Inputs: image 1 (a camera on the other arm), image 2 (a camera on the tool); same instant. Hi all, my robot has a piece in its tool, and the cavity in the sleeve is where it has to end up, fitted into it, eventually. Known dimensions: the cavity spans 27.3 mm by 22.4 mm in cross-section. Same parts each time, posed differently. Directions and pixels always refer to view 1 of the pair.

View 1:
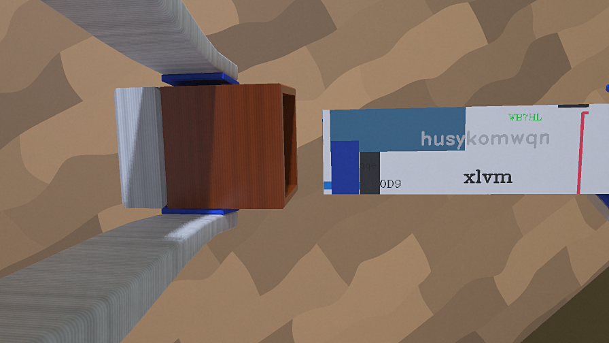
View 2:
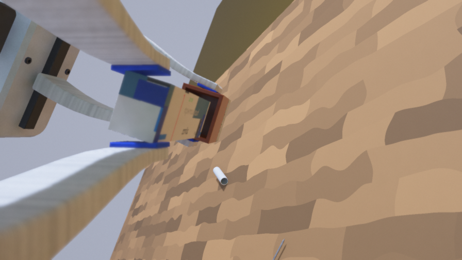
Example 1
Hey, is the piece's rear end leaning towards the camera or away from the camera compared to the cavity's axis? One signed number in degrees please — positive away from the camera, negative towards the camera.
0

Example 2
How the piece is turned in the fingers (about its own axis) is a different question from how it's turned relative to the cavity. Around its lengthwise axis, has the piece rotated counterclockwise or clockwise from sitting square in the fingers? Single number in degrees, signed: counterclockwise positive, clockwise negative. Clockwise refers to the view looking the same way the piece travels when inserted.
-17

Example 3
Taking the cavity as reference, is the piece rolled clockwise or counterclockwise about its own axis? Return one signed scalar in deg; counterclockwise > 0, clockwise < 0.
0
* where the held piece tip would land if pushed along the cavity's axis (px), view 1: (290, 150)

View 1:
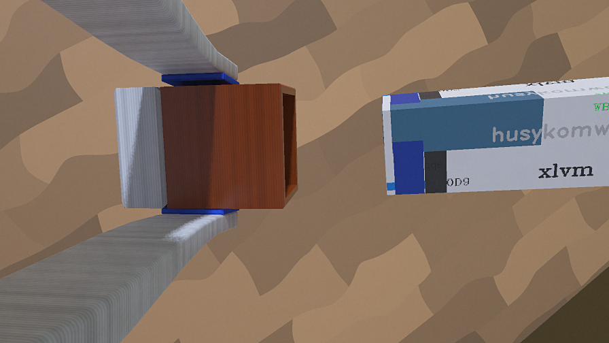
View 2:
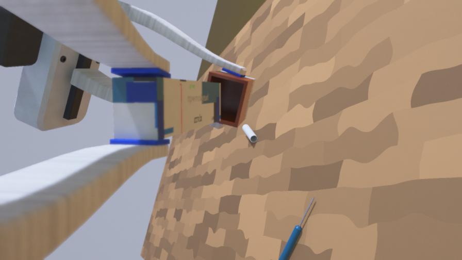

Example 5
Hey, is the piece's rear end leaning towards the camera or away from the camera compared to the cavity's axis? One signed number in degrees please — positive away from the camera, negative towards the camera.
-4

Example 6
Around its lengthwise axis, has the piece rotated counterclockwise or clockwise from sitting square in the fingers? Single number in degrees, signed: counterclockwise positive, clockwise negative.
-1

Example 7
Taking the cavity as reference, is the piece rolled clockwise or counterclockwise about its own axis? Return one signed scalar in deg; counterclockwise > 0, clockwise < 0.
14
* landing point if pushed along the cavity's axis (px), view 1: (287, 144)

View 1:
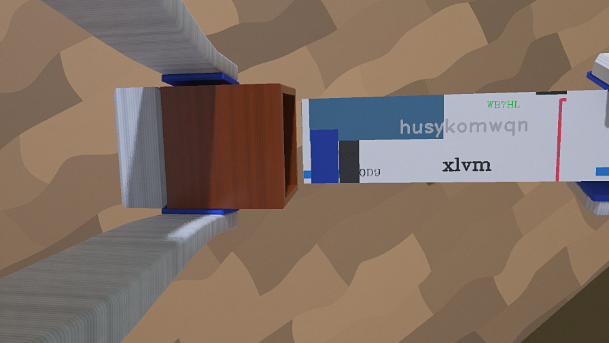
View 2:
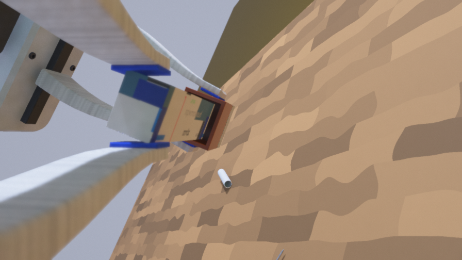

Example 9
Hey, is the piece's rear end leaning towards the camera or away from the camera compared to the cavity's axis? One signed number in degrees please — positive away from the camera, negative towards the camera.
0

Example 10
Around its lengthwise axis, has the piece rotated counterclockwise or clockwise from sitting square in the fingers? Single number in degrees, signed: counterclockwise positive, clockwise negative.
-20

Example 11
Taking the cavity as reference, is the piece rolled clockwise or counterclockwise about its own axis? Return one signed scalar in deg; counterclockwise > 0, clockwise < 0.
0
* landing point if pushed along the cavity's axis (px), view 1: (290, 139)

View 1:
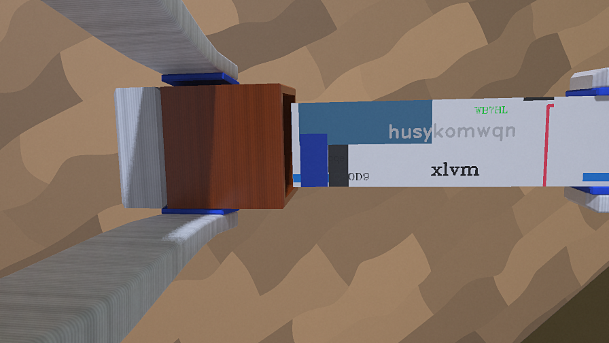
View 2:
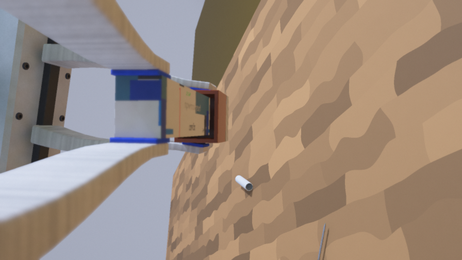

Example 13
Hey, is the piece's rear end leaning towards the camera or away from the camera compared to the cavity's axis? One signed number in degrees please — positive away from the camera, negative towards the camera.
0

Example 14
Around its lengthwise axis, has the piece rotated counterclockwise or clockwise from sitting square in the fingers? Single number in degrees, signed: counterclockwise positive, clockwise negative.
0

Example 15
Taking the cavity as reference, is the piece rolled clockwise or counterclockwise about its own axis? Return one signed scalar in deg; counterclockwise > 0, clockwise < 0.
0
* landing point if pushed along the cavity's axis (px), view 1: (290, 143)

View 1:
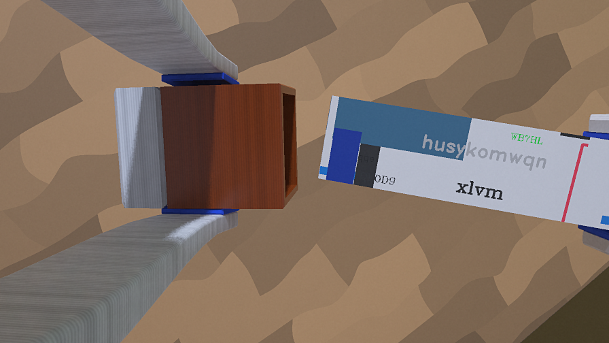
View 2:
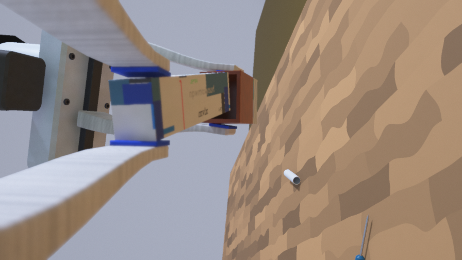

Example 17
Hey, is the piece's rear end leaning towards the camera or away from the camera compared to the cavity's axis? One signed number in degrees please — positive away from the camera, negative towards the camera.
1

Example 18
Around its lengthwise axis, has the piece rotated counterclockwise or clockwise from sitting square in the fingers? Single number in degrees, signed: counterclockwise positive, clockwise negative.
1

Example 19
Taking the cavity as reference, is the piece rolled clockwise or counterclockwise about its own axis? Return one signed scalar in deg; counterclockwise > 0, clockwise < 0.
1
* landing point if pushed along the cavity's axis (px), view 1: (290, 135)
